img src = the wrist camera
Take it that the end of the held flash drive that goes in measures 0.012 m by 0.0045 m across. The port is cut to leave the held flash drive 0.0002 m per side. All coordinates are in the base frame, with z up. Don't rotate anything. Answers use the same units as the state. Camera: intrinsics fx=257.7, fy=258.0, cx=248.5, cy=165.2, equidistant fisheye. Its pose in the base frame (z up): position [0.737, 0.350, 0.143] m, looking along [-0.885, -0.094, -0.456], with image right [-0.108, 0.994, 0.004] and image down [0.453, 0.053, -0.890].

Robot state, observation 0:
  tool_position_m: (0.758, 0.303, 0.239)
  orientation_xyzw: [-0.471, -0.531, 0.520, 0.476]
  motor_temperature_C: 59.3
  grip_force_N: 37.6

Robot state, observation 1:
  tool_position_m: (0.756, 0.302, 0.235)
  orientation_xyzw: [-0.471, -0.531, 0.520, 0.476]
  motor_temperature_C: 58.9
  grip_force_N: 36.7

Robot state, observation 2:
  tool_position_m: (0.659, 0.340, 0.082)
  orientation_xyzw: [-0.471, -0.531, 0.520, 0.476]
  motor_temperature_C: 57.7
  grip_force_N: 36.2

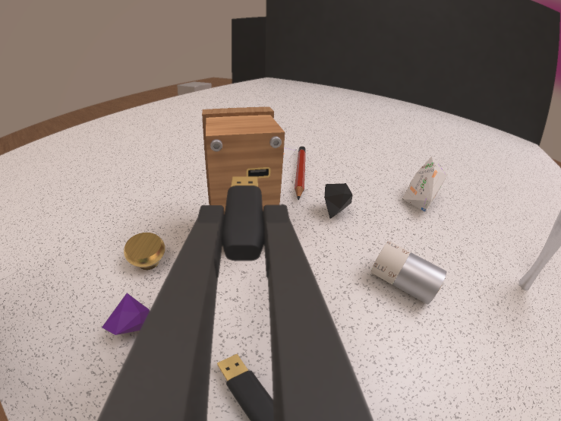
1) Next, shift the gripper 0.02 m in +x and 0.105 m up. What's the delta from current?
(0.020, 0.000, 0.105)
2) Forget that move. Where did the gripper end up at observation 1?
(0.756, 0.302, 0.235)
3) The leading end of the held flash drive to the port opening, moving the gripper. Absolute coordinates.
(0.630, 0.345, 0.070)
